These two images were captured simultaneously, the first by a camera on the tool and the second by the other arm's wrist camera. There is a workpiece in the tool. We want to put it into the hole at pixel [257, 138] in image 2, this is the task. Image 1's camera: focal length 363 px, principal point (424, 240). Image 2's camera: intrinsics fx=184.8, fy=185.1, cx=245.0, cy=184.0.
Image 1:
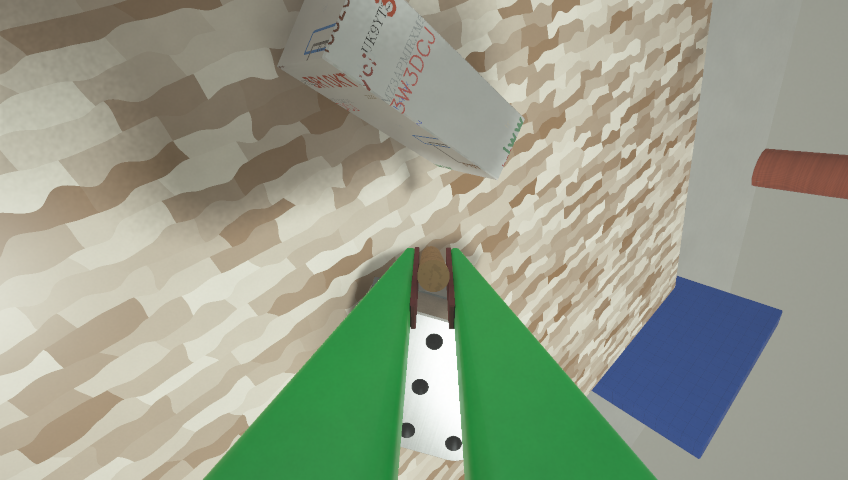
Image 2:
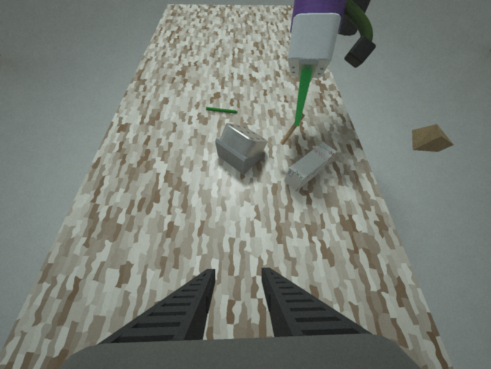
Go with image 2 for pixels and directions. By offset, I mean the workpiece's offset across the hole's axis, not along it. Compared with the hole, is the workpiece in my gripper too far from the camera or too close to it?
It's too close to the camera.
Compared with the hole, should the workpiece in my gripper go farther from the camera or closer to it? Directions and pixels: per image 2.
It should go farther from the camera.
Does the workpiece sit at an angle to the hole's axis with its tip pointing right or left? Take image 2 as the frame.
left
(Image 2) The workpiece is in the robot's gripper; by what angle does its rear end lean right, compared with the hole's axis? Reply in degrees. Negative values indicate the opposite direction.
6
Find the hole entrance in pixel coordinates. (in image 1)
(434, 341)
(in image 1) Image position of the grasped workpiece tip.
(431, 255)
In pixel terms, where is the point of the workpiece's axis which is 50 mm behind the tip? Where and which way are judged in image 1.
(433, 271)
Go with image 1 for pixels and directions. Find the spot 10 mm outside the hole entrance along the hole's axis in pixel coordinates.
(434, 351)
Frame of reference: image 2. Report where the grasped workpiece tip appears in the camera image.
(281, 143)
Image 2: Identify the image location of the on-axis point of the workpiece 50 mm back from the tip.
(300, 118)
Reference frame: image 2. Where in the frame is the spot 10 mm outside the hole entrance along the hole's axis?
(260, 133)
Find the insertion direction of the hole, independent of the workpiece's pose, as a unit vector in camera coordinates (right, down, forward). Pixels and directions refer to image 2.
[-0.43, 0.80, 0.42]
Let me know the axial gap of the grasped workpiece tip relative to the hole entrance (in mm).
11.6 mm
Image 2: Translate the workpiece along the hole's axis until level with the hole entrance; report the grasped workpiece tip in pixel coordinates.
(278, 149)
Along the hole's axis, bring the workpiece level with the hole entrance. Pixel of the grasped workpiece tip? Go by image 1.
(431, 250)
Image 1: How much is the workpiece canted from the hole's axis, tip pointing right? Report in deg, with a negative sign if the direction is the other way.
-1
